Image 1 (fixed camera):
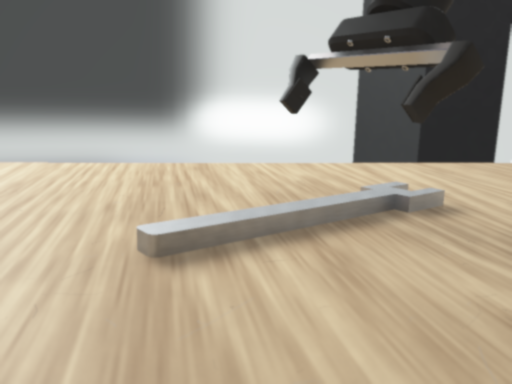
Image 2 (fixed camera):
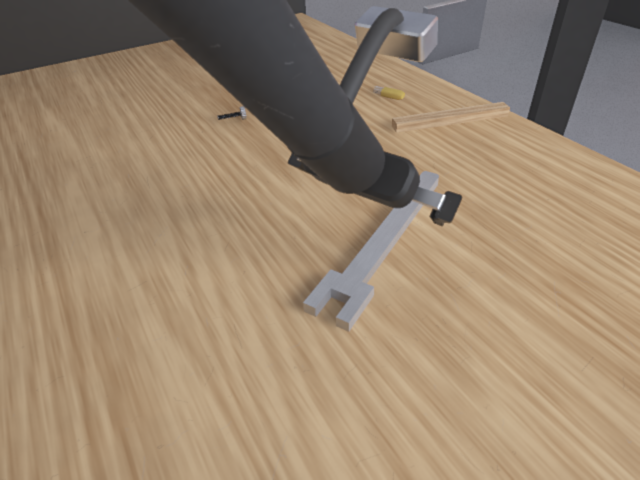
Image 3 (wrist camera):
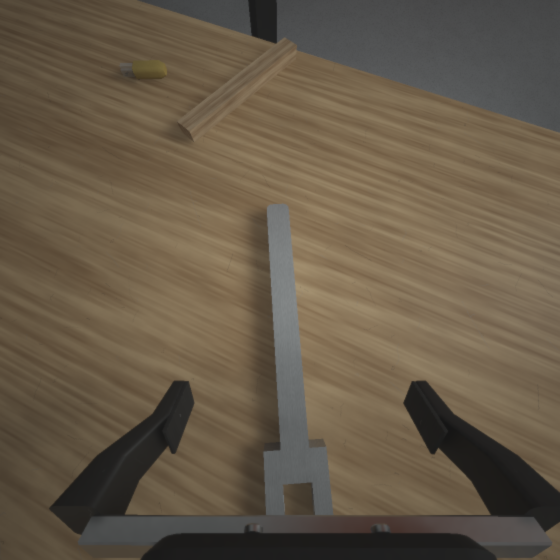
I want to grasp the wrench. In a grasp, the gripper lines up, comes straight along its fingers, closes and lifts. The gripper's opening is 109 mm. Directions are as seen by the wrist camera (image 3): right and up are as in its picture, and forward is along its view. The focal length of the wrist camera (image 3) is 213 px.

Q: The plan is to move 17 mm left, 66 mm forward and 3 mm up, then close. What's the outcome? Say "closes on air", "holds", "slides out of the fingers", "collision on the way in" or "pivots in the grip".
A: holds
